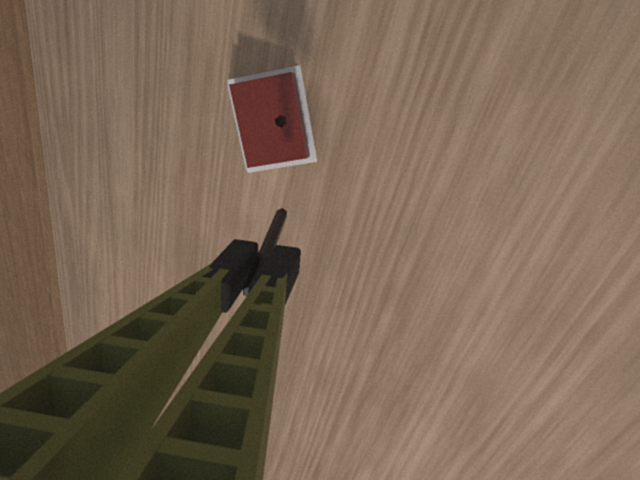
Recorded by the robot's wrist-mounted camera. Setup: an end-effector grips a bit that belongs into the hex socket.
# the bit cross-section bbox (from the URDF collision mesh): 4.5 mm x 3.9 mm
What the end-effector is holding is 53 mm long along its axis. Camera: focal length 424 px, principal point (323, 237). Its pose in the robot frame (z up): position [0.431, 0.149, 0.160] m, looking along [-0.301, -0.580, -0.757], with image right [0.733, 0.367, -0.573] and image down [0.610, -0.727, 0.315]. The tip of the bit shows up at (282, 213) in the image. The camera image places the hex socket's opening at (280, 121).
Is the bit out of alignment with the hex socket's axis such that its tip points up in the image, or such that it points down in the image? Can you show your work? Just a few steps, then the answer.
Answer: Tip at (282, 213)
30 mm back along its center line: (266, 251)
If it were straight, that would be at (259, 235)
The difference has a component of 16.4 px down in the image
At about 3.03 px/mm, that's 16.4 / 3.03 = 5.4 mm
Its back end leans asin(5.4 / 30) = 10° that way, so its tip points up in the image
Answer: Up
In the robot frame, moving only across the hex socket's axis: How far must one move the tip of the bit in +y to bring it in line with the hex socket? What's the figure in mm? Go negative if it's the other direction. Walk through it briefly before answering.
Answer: Move right ≈ -5.9 mm, along [0.79, 0.41, -0.46]
Move down in the image ≈ -32.7 mm, along [0.50, -0.87, 0.08]
y: -5.9 × 0.41 + -32.7 × -0.87 = 26.0 mm
Answer: 26.0
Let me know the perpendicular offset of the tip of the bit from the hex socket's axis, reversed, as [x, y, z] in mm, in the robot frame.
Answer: [-20.9, 25.8, 0.1]
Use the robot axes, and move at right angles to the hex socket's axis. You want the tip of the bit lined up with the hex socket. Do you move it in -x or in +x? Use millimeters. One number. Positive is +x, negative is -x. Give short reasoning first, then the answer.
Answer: Move right ≈ -5.9 mm, along [0.79, 0.41, -0.46]
Move down in the image ≈ -32.7 mm, along [0.50, -0.87, 0.08]
x: -5.9 × 0.79 + -32.7 × 0.5 = -21.0 mm
Answer: -21.0
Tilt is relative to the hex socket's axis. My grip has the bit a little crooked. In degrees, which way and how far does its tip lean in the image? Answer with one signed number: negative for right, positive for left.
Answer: 3°
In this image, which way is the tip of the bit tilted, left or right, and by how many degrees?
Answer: Left, 3 degrees
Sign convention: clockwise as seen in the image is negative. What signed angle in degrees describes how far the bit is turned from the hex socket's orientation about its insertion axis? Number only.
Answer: -16
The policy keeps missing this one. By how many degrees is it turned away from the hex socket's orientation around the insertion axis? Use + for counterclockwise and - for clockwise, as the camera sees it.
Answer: -16°
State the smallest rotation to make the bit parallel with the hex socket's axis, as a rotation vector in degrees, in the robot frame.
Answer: [-7, -7, 5]
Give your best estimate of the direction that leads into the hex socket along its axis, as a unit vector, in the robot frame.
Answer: [-0.36, -0.29, -0.89]
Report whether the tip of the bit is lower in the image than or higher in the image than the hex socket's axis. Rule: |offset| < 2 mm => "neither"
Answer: Lower
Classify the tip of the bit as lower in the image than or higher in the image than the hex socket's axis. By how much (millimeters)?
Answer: Lower, 32.7 mm
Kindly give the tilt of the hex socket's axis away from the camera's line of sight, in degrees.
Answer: 14 degrees
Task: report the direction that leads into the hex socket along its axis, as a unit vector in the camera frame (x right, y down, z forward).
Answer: [0.14, -0.29, 0.95]
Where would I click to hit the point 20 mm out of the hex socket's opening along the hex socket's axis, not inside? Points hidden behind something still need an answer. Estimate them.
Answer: (268, 123)
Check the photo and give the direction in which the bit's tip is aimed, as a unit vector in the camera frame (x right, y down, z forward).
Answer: [0.08, -0.46, 0.88]
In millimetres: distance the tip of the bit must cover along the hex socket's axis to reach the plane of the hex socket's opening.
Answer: Can't tell exactly when looking along the axis: probably 21 to 40 mm. A look from the side would help.
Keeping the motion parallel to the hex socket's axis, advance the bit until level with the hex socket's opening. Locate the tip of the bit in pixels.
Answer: (296, 198)
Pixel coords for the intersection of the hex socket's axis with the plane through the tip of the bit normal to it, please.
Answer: (263, 123)
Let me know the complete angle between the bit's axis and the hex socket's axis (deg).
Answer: 11 degrees
